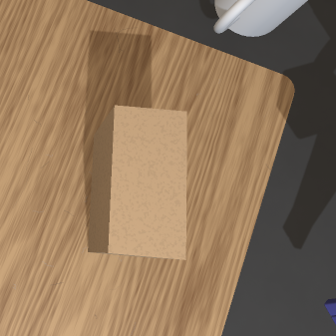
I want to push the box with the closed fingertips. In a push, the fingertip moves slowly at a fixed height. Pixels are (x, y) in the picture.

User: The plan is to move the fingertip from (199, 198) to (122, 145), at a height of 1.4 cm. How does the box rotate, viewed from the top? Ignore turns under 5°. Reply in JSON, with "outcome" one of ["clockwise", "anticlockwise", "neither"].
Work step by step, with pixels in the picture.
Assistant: In the picture, it goes mostly left.
The center of mass is at (133, 188). Projected to the push's height, it's at (124, 192).
The push's line passes above the center of mass.
Pushing left, above the center of mass, turns it counterclockwise.
Answer: {"outcome": "anticlockwise"}
